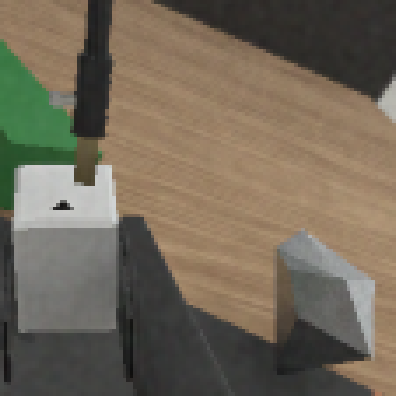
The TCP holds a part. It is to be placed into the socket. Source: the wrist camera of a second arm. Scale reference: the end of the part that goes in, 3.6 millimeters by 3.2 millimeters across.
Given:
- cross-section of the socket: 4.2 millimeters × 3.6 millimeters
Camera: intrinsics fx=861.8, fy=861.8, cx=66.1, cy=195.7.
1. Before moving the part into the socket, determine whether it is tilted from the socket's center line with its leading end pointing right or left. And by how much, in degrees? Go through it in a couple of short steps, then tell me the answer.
Leading end at (83, 183)
20 mm back along its center line: (94, 64)
If it were straight, that would be at (82, 73)
The difference has a component of 12.8 px right
At about 6.31 px/mm, that's 12.8 / 6.31 = 2.0 mm
Its back end leans asin(2.0 / 20) = 6° that way, so its leading end points left
=> Left, 6°

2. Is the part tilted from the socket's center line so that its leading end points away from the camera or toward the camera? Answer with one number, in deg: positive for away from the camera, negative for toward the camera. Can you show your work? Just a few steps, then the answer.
If it were straight, the part would be seen about 58° from end-on
It's seen about 73° from end-on
Its back end leans 73 - 58 = 15° away from the camera, so its leading end points toward the camera
=> -15

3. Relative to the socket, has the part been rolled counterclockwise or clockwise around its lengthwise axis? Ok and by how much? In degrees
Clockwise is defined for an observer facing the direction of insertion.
Can't tell exactly from this view: somewhere between 49° clockwise and 21° counterclockwise. A closer look or another angle would help.
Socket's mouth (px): (62, 206)
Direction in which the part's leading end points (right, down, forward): [-0.09, 0.95, 0.30]
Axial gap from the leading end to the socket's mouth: 4.9 mm
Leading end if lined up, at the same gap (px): (61, 182)
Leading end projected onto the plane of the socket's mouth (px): (83, 207)
